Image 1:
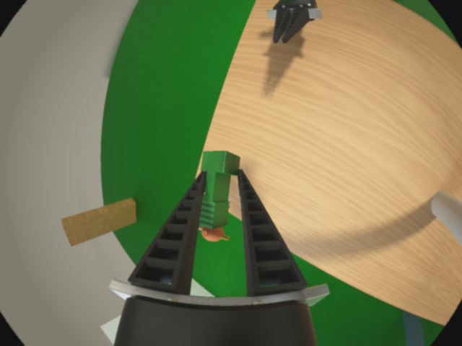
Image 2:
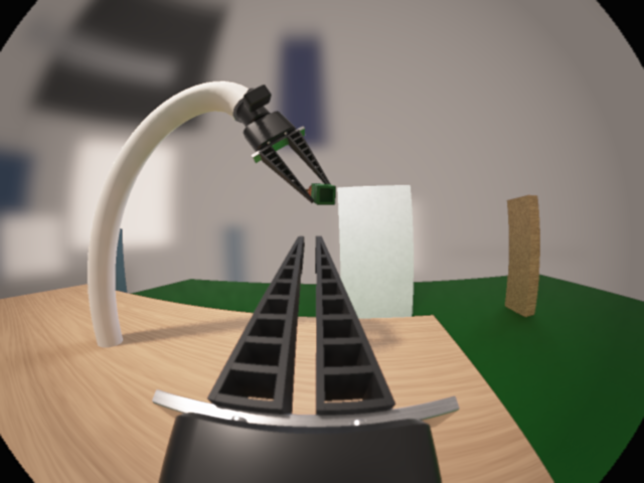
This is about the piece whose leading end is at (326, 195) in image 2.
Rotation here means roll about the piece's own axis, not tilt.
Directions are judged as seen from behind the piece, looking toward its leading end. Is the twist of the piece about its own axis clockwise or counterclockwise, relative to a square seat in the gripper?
counterclockwise
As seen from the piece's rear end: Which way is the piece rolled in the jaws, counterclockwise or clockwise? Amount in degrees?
32 deg counterclockwise
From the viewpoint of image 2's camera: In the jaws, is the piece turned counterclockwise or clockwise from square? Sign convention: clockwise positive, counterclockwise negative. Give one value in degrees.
+32
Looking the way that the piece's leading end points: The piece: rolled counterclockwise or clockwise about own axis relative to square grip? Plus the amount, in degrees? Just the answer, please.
32 deg counterclockwise
